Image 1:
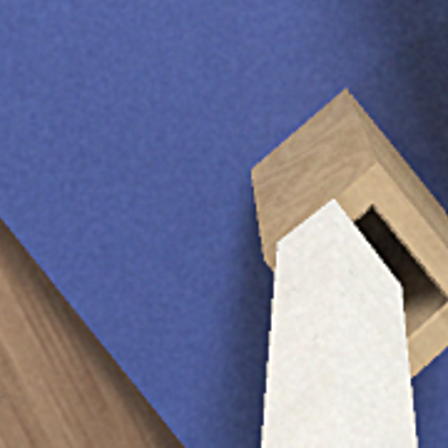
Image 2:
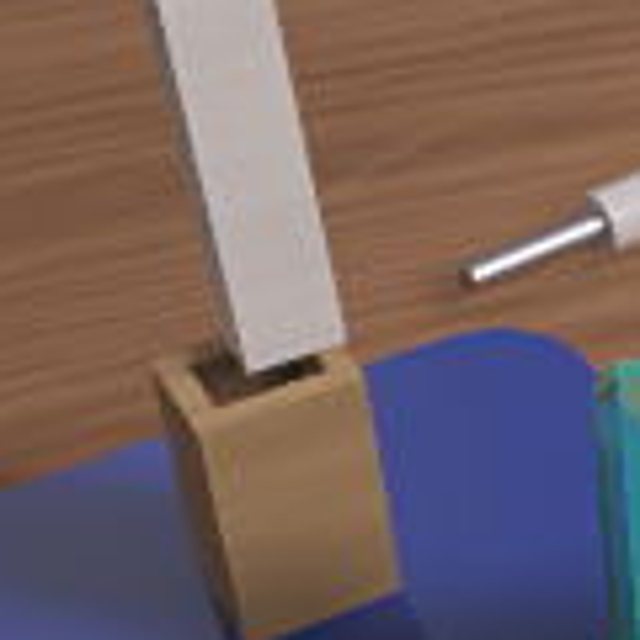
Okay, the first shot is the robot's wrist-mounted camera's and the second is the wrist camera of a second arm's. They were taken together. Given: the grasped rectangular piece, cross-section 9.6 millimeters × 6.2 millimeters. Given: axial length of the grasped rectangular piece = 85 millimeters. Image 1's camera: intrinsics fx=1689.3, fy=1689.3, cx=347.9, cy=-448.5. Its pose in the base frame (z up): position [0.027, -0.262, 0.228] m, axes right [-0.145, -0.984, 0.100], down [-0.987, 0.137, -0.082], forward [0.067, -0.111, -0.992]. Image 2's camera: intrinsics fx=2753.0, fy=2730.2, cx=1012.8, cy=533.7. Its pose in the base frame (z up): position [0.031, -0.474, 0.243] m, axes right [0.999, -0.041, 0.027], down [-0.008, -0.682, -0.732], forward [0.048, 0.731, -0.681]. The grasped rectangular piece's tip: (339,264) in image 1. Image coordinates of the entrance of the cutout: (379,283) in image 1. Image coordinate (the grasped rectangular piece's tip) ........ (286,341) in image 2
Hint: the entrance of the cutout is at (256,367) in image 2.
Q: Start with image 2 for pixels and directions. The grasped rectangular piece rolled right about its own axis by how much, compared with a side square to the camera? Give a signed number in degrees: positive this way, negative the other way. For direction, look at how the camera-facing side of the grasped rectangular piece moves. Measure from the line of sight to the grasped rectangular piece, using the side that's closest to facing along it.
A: +13.1
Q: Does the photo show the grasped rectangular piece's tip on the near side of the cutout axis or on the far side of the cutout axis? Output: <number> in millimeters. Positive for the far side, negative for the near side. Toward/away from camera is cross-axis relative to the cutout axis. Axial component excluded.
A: +2.5
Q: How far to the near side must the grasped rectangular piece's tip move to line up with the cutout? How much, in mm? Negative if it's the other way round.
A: +2.5
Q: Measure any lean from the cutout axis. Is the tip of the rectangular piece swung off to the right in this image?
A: Yes.
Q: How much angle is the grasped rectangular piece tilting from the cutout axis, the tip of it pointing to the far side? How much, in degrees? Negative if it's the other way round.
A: -6.3
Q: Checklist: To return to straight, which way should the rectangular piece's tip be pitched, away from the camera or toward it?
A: The tip should be pitched 6.3° away from the camera.
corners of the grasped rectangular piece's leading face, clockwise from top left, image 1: (277,242), (333,198), (401,286), (344,329)
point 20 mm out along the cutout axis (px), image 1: (410,374)
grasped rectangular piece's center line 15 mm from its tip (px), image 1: (340,342)
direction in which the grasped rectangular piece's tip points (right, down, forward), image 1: [-0.01, 0.01, 1.00]
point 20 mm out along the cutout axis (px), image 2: (220,194)
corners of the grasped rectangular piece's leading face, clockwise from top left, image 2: (226,342), (323,311), (346,340), (248,372)
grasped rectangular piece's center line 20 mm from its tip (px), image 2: (243,157)
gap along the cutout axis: 0.5 mm
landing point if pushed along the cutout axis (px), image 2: (287,345)
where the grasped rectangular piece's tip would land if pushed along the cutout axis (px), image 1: (338,262)
